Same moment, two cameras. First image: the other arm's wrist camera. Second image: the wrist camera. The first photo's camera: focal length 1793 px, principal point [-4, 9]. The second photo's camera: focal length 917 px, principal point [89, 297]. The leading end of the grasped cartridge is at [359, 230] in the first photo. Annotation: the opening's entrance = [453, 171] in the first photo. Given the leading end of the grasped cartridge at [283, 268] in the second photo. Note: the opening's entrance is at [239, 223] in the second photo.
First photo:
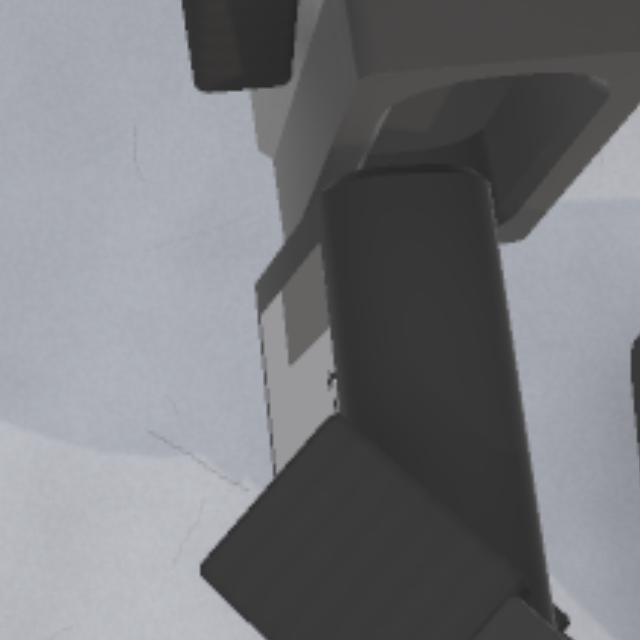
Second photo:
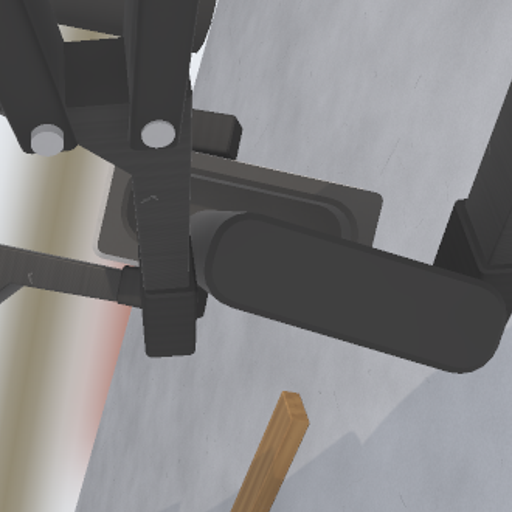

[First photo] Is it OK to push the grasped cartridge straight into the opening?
No. Twist the grasped cartridge 4 degrees anticlockwise, as seen from its rear end. Move the grasped cartridge 9.9 mm to the right and 9.7 mm nearer to the camera. Then push it straight in.
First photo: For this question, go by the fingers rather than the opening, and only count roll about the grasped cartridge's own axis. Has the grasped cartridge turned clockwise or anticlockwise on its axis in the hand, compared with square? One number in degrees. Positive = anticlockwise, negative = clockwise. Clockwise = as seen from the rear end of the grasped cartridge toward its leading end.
-21
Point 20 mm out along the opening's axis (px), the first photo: [491, 381]
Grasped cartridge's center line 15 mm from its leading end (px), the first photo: [377, 379]
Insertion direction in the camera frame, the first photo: [-0.07, -0.92, 0.38]
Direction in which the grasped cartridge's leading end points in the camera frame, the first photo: [-0.04, -0.93, 0.36]
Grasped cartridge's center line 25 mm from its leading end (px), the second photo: [309, 277]
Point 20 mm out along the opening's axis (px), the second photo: [253, 222]
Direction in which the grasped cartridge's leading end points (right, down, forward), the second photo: [0.01, -0.10, 0.99]
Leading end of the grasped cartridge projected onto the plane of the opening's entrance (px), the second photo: [281, 268]
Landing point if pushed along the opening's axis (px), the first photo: [356, 211]
